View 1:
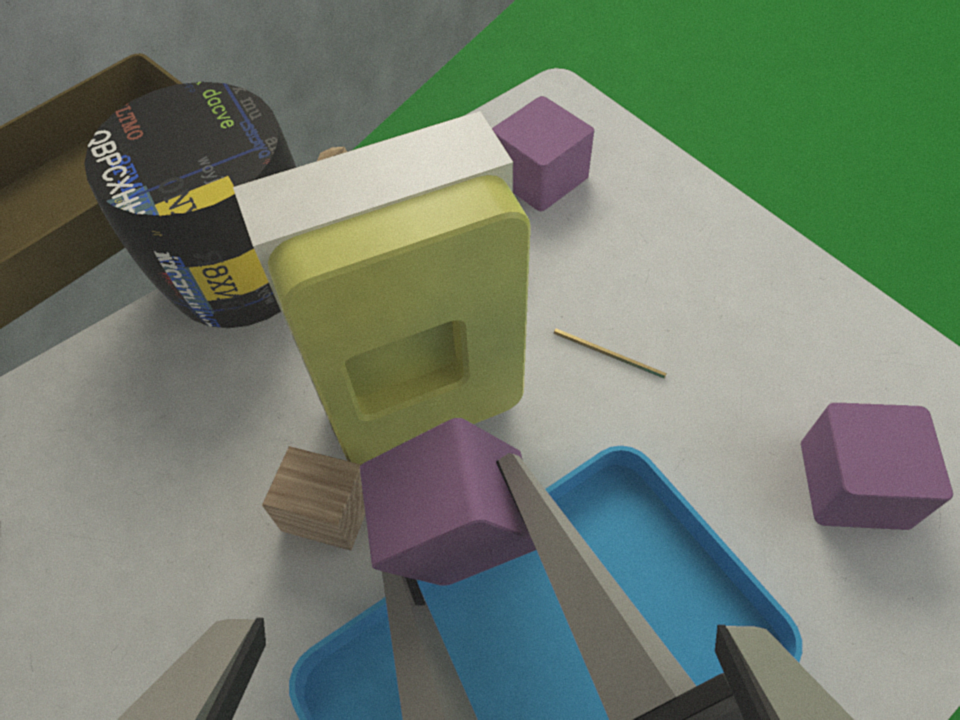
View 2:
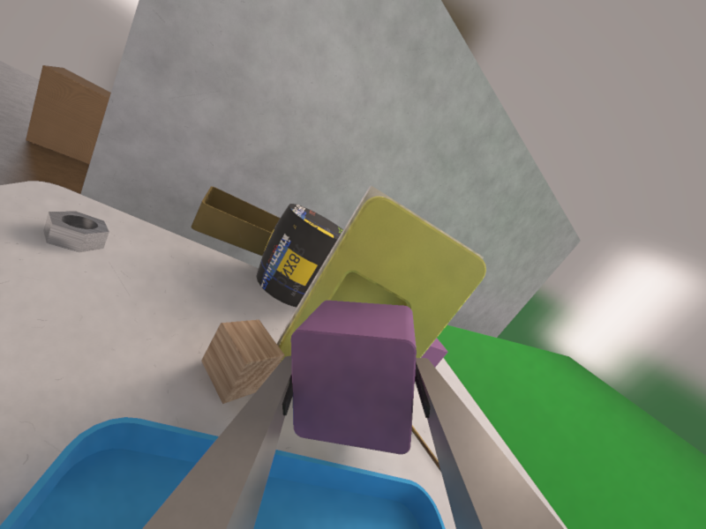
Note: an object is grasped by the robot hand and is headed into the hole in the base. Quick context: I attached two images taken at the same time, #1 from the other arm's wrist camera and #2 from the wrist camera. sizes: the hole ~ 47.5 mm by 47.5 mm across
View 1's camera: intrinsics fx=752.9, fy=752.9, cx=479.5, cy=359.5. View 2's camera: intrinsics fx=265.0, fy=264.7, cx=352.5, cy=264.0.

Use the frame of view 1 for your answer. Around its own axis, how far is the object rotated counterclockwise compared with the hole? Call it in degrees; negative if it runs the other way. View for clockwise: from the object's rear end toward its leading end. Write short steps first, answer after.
Across its leading end, its midline runs from (395, 481) to (491, 434)
Matched to the hole, that would run from (382, 470) to (500, 447)
So it's rolled about 31° counterclockwise
Final answer: 31
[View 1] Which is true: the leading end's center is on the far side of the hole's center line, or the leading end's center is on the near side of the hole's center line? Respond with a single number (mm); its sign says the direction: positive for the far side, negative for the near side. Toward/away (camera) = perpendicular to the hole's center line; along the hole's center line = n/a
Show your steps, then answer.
View 1: leading end at (442, 458), hole at (410, 373)
View 2: leading end at (364, 345), hole at (361, 316)
Let g be the gap along the axis, d the offset away from view 1's camera, and s the offset to the right in view 1
s ≈ -1.9 mm
In view 1 it looks 34.1 mm out along the axis: 0.85 g + 0.52 d = 34.1
In view 2 it looks 14.7 mm out along the axis: 0.46 g + 0.79 d + 0.41 s = 14.7
Solving: g = 43.7 mm, d = -5.8 mm
Final answer: -5.8
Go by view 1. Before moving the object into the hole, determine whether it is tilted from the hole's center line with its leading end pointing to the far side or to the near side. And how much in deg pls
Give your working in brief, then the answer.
Leading end at (442, 458)
30 mm back along its center line: (456, 534)
If it were straight, that would be at (473, 529)
The difference has a component of 0.8 px to the near side
At about 0.93 px/mm, that's 0.8 / 0.93 = 0.9 mm
Its rear end leans asin(0.9 / 30) = 2° that way, so its leading end points to the far side
Final answer: 2° to the far side
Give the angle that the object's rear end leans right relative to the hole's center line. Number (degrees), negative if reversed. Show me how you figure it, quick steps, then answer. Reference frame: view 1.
Leading end at (442, 458)
30 mm back along its center line: (456, 534)
If it were straight, that would be at (473, 529)
The difference has a component of 16.8 px left
At about 2.84 px/mm, that's 16.8 / 2.84 = 5.9 mm
Its rear end leans asin(5.9 / 30) = 11° that way, so its leading end points right
Final answer: -11
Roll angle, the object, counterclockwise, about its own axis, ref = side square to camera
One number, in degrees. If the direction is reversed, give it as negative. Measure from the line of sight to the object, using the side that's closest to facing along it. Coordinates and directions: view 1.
31
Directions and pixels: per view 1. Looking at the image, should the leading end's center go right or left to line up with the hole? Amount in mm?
1.9 mm right
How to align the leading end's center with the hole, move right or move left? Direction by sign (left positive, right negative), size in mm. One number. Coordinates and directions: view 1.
-1.9
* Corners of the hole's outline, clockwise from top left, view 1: (344, 362), (460, 320), (466, 382), (364, 420)
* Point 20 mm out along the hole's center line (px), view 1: (427, 412)
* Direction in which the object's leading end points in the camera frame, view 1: [-0.20, -0.82, 0.53]
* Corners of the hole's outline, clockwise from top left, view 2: (349, 270), (411, 306), (372, 358), (314, 326)
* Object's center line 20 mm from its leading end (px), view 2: (358, 366)
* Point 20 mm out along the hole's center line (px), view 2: (362, 332)
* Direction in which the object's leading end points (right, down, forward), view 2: [0.18, -0.17, 0.97]
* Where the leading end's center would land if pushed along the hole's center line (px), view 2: (362, 308)
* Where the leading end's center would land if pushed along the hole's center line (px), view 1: (403, 368)
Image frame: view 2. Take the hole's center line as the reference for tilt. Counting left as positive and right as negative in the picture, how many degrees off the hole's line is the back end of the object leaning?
9°
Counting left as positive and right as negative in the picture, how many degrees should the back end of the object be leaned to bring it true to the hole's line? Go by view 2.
-9°
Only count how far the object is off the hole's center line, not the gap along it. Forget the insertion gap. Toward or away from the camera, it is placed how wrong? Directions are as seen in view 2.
Too much toward the camera
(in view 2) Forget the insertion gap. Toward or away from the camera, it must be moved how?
Away from the camera
